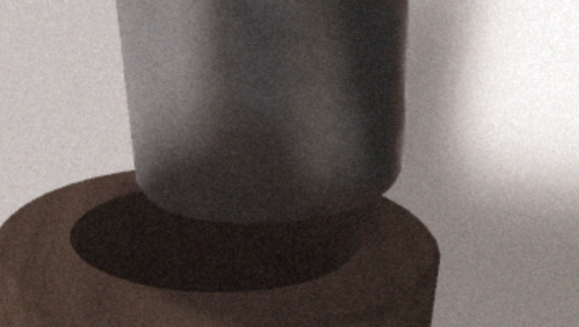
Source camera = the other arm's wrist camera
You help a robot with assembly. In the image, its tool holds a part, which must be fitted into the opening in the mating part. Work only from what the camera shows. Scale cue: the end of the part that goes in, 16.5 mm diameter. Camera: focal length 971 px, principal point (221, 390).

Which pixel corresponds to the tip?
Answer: (268, 177)
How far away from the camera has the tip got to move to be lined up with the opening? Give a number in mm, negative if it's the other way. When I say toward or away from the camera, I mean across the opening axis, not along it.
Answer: -5
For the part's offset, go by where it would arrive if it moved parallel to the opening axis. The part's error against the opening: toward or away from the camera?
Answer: Away
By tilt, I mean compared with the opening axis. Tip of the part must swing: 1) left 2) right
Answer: 1
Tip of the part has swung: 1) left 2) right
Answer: 2
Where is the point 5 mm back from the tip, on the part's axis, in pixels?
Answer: (265, 96)
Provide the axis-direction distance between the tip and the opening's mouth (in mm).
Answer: 2
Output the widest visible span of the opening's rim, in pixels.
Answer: 291
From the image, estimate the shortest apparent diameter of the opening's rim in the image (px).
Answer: 108
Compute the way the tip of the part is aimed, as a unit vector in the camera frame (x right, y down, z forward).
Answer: [0.07, 0.86, 0.51]
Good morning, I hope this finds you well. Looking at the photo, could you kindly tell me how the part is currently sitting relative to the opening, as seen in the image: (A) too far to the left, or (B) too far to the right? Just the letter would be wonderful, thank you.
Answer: B
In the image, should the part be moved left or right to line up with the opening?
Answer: Left
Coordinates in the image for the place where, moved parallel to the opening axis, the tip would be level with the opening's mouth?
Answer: (268, 201)
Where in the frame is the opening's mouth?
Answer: (215, 231)
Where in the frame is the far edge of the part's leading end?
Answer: (267, 141)
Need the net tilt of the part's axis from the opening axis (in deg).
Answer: 4
